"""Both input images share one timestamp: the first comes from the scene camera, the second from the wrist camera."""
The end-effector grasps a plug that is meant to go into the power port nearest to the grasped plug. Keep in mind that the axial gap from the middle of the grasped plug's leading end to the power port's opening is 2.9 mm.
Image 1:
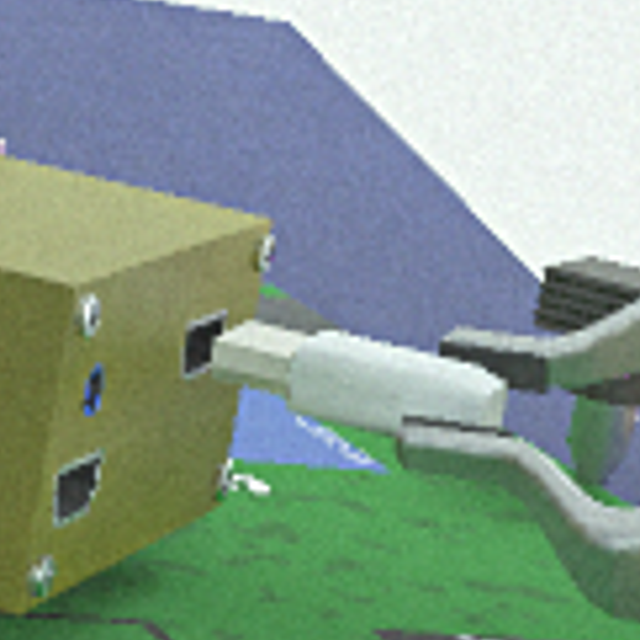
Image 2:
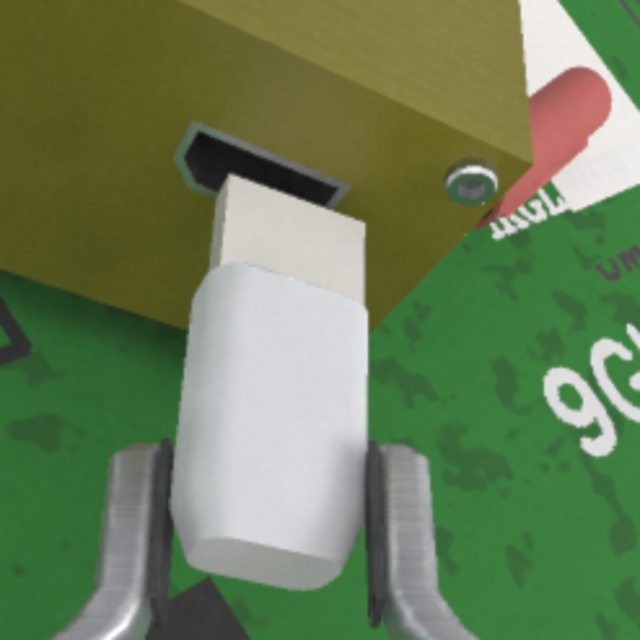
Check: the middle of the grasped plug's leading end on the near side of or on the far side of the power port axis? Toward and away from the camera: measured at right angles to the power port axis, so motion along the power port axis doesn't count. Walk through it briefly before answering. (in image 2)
Image 2: tip at [286, 216], power port at [256, 181]
Image 1: tip at [226, 350], power port at [202, 345]
Let g be the gap along the axis, d the offset away from image 2's camera, and s the offset to the right in image 2
s ≈ 4.2 mm
In image 2 it looks 3.9 mm out along the axis: 0.71 g + 0.7 d - 0.02 s = 3.9
In image 1 it looks -0.1 mm across the axis (down is positive): 0.83 d - 0.56 s = -0.1
Solving: g = 2.9 mm, d = 2.7 mm
So: far side
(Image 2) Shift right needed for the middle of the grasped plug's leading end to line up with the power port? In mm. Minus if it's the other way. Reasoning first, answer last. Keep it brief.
Tip at [286, 216], power port at [256, 181]
Gap along the axis ≈ 2.9 mm
Pushed straight in, it lands at [288, 199]
Its miss has a component of 32.6 px right
Scale that way ≈ 7.79 px/mm
Offset = 32.6 / 7.79 = 4.2 mm
So: -4.2
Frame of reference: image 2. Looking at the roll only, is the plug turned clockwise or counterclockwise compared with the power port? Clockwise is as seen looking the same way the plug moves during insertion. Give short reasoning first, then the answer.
Across its tip, its midline runs from [218, 192] to [351, 239]
Matched to the power port, that would run from [220, 190] to [350, 241]
So it's rolled about 2° counterclockwise
So: counterclockwise
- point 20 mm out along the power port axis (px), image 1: [311, 372]
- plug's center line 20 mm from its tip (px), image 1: [334, 377]
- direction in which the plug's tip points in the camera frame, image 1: [-0.92, -0.23, 0.31]
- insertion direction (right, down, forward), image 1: [-0.92, -0.23, 0.31]
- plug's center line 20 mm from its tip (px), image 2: [278, 344]
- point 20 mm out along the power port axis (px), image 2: [246, 307]
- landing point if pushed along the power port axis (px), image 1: [210, 346]
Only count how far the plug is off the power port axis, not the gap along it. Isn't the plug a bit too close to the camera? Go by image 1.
No
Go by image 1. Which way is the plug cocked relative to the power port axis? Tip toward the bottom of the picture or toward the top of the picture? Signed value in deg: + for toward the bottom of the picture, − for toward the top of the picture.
0
